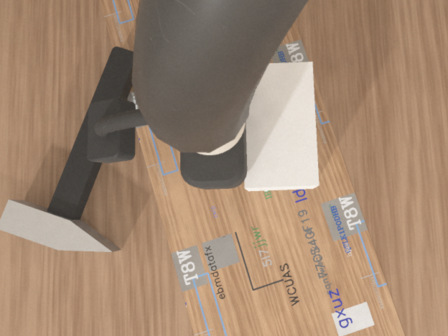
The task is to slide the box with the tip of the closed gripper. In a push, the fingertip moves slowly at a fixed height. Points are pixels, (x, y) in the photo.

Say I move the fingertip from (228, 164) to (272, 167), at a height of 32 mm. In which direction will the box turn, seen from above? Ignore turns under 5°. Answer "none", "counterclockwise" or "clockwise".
counterclockwise
